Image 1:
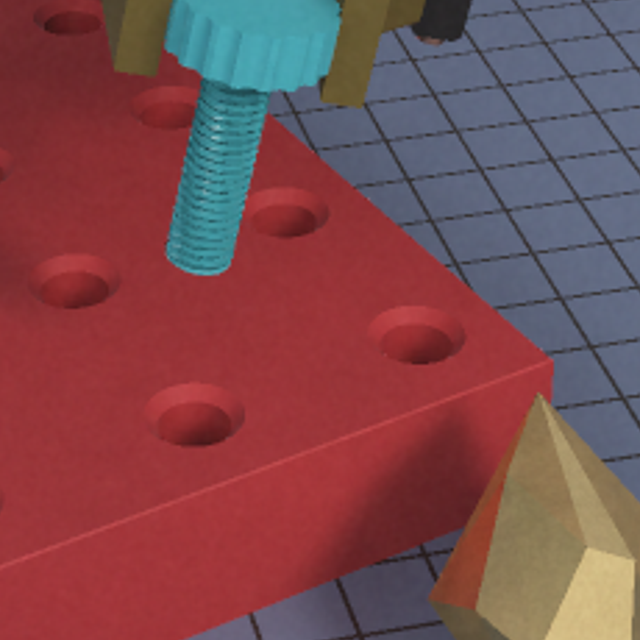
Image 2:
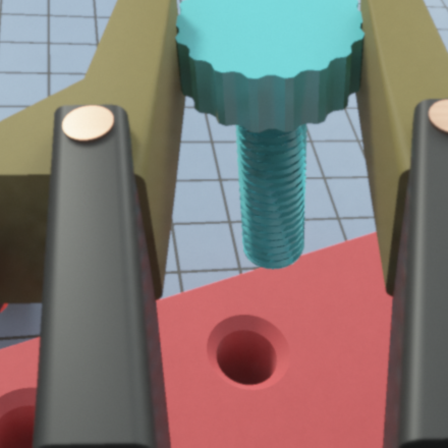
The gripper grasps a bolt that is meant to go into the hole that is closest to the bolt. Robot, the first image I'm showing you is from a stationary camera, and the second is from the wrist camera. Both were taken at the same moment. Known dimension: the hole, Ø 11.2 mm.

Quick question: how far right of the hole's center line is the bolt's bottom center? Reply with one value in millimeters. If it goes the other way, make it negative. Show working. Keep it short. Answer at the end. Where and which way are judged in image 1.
Bottom at [197, 257], hole at [194, 414]
Gap along the axis ≈ 28.3 mm
Pushed straight in, it lands at [200, 415]
Its miss has a component of 6.5 px right
Scale that way ≈ 6.71 px/mm
Offset = 6.5 / 6.71 = 1.0 mm
=> +1.0

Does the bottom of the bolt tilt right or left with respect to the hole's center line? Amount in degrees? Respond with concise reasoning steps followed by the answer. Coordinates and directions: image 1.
Bottom at [197, 257]
30 mm back along its center line: [238, 78]
If it were straight, that would be at [194, 76]
The difference has a component of 43.7 px right
At about 7.23 px/mm, that's 43.7 / 7.23 = 6.0 mm
Its tail end leans asin(6.0 / 30) = 12° that way, so its bottom points left
=> 12 degrees left

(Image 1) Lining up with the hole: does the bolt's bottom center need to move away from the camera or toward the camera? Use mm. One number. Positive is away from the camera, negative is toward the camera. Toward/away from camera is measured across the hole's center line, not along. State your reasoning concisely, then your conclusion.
Image 1: bottom at [197, 257], hole at [194, 414]
Image 2: bottom at [273, 246], hole at [248, 350]
Let g be the gap along the axis, d the offset away from image 1's camera, and s the offset to the right in image 1
s ≈ 1.0 mm
In image 1 it looks 22.2 mm out along the axis: 0.79 g + 0.62 d = 22.2
In image 2 it looks 16.1 mm out along the axis: 0.57 g - 0.8 d - 0.19 s = 16.1
Solving: g = 28.3 mm, d = -0.2 mm
=> +0.2

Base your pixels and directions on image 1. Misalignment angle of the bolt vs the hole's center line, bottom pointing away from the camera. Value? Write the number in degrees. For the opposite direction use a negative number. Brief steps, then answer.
If it were straight, the bolt would be seen about 56° from end-on
It's seen about 57° from end-on
Its tail end leans 57 - 56 = 1° away from the camera, so its bottom points toward the camera
=> -1
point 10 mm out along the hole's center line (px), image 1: [193, 359]
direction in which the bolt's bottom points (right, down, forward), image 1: [-0.18, 0.88, 0.43]
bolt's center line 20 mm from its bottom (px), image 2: [271, 154]
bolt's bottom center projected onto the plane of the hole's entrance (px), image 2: [243, 348]
